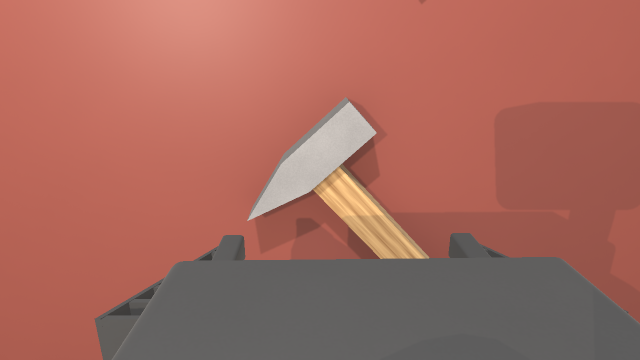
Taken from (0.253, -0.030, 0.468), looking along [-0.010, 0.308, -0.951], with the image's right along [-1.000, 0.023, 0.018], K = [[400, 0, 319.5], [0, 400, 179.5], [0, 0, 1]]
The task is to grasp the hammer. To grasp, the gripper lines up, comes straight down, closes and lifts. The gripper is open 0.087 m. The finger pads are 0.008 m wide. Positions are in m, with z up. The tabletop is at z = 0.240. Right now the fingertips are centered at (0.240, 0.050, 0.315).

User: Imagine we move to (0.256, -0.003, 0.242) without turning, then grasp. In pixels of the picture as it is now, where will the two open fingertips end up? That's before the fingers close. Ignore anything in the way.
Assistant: (229, 101) and (385, 100)

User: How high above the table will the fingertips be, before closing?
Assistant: 0.002 m

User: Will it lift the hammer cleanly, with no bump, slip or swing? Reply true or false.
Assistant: false
